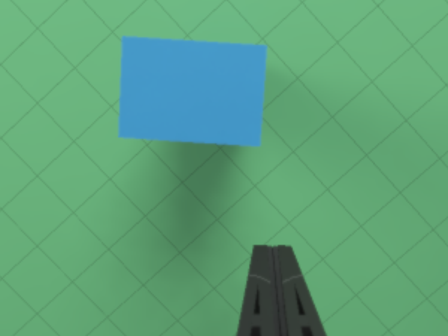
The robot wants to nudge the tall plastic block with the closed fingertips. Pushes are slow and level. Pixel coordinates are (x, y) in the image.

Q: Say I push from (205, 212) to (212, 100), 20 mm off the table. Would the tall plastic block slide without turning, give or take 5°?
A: Yes
